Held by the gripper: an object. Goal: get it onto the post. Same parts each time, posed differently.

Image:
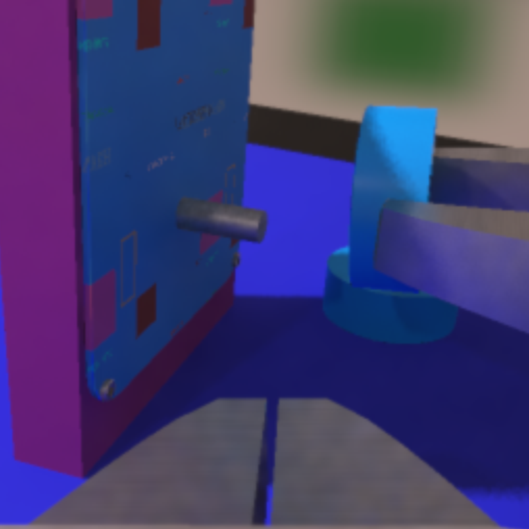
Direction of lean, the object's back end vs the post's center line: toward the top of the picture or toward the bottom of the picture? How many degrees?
5 degrees up
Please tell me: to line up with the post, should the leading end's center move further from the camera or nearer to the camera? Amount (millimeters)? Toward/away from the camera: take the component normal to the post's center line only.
11 mm nearer
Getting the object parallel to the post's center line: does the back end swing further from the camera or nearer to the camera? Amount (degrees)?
3 degrees nearer
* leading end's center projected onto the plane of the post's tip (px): [280, 184]
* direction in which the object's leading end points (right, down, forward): [-0.97, -0.10, 0.21]

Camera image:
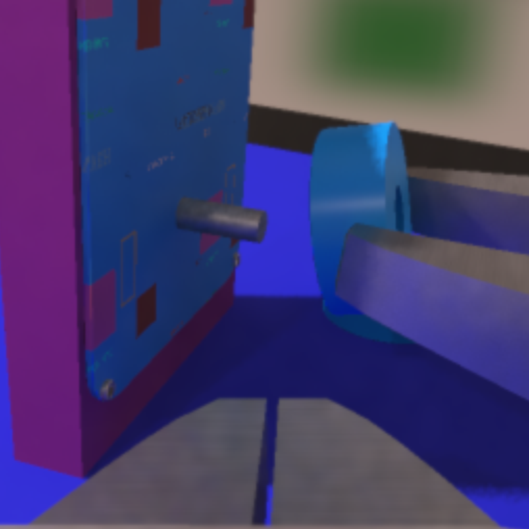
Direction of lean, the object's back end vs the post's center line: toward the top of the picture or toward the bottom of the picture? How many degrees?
13 degrees up
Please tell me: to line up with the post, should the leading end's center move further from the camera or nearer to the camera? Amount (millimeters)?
3 mm nearer
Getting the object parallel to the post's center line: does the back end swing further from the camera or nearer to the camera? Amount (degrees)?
2 degrees further
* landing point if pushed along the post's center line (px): [268, 212]
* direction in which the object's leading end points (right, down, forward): [-0.95, 0.04, 0.30]

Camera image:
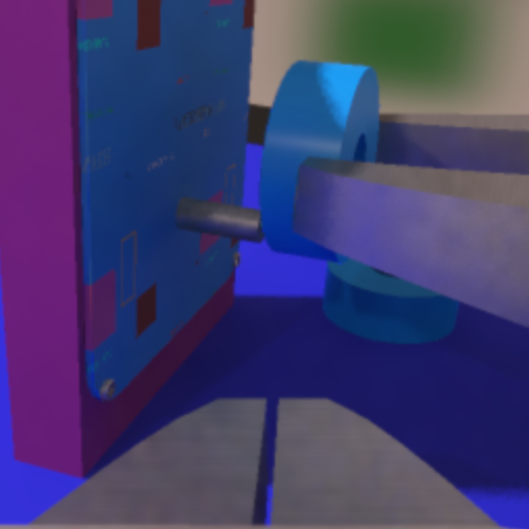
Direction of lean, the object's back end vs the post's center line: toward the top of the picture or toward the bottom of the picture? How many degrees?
1 degree up
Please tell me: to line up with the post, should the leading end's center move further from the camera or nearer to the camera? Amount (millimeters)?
3 mm further
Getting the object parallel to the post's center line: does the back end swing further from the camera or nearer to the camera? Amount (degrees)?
2 degrees further
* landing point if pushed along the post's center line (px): [270, 155]
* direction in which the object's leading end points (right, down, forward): [-0.95, -0.17, 0.28]

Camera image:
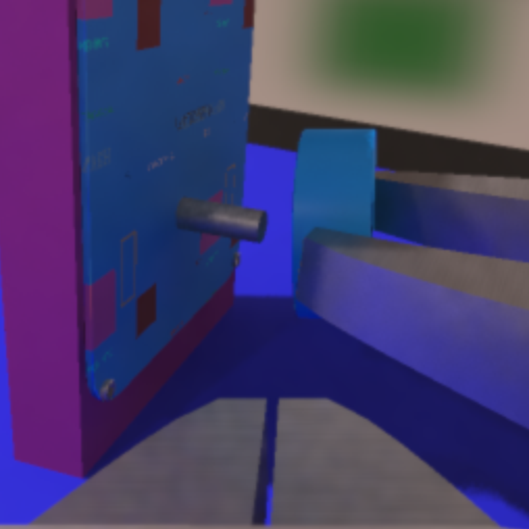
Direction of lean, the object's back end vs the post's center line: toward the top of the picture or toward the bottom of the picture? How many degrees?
8 degrees up
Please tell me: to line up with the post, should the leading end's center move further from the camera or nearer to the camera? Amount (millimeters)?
1 mm further
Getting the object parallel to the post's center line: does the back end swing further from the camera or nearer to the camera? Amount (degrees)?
6 degrees nearer
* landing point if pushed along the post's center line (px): [263, 217]
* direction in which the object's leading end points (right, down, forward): [-0.99, -0.04, 0.15]

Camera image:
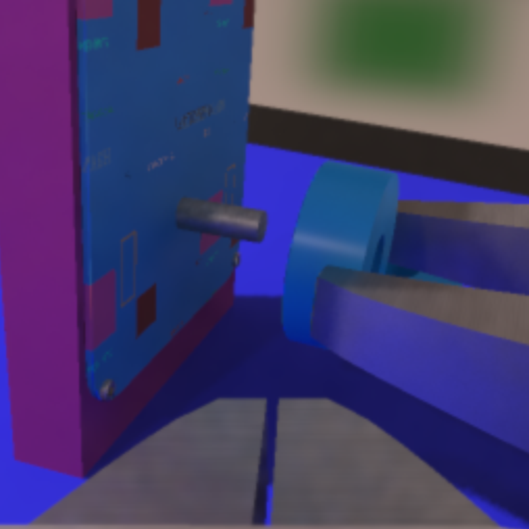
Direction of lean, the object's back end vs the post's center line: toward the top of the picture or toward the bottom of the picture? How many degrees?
2 degrees down
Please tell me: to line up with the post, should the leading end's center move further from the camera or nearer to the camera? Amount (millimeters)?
5 mm nearer
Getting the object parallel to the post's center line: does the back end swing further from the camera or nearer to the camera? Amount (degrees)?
1 degree further
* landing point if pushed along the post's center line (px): [264, 242]
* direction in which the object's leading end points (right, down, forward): [-0.94, -0.22, 0.26]

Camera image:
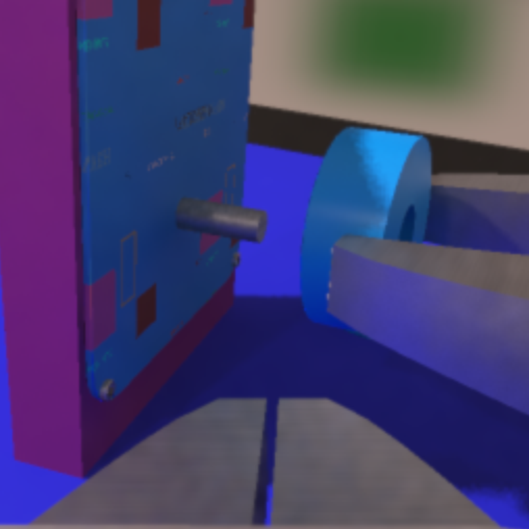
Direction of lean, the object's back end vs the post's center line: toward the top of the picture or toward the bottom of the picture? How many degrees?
1 degree down
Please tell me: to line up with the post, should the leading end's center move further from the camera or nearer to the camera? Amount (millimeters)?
8 mm further
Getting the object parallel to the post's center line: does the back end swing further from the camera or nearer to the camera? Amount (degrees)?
6 degrees further
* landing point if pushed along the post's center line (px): [256, 213]
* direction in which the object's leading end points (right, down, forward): [-0.91, -0.20, 0.35]

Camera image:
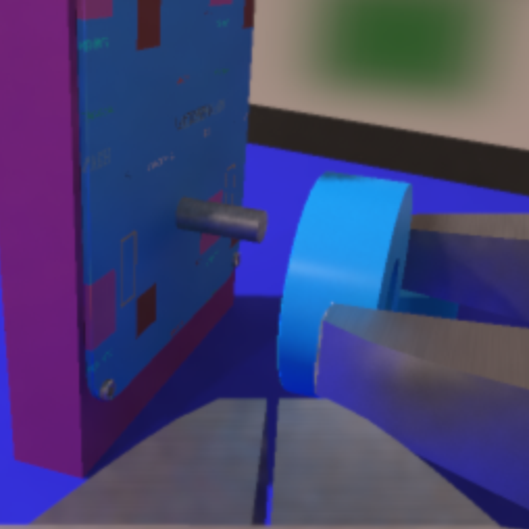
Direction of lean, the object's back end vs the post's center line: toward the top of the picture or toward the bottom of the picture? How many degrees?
0 degrees
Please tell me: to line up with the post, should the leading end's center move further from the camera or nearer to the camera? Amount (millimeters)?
30 mm further
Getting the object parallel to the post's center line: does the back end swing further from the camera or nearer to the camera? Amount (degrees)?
0 degrees
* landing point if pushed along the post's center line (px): [219, 264]
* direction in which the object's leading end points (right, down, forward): [-0.95, -0.18, 0.25]

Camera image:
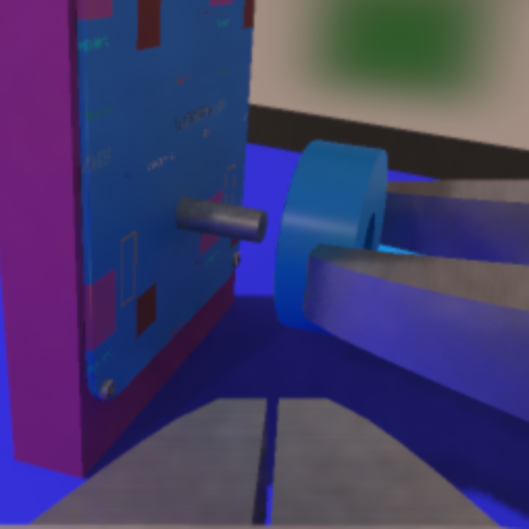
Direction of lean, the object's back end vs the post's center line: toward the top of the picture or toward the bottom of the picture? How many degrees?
0 degrees
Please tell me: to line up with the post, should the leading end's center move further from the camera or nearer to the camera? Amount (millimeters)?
0 mm
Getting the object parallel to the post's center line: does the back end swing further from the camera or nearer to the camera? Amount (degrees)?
0 degrees
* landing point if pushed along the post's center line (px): [262, 227]
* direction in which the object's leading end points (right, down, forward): [-0.95, -0.18, 0.25]
